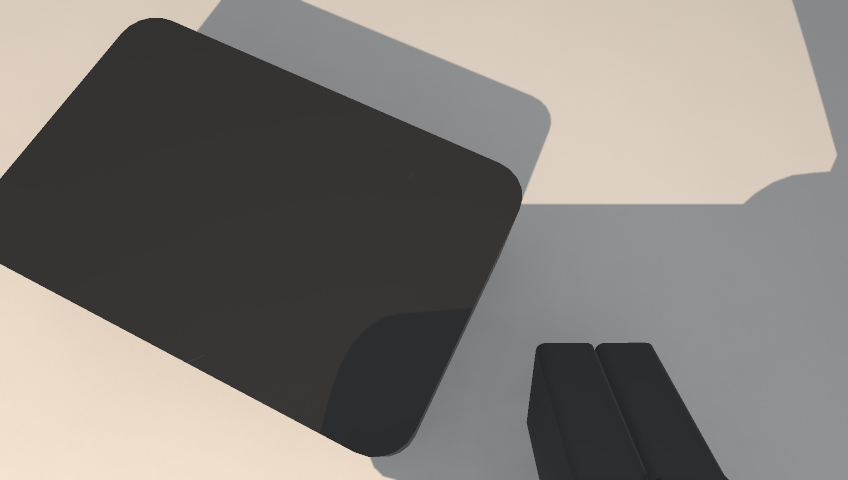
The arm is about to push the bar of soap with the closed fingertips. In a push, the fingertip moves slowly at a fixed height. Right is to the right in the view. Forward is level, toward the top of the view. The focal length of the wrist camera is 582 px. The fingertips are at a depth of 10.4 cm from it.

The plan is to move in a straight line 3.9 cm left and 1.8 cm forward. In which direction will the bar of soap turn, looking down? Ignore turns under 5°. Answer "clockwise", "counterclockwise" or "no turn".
no turn
